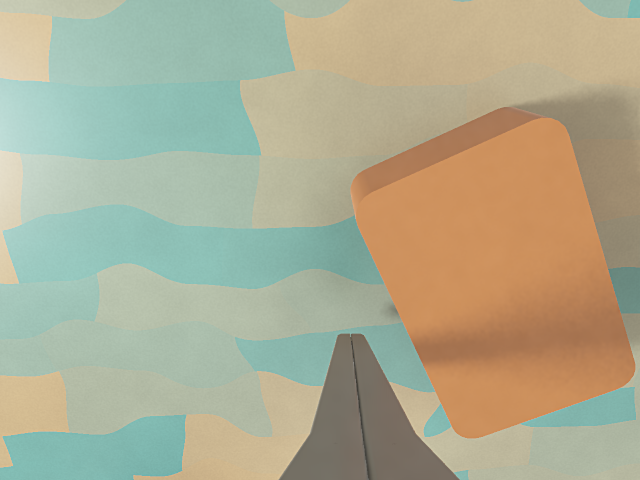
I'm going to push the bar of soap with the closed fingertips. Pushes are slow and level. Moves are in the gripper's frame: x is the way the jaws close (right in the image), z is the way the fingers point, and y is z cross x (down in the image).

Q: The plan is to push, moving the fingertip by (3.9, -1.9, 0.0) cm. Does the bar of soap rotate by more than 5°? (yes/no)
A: no

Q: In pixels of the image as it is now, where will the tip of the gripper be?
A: (475, 286)

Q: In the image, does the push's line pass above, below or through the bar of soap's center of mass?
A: Through it
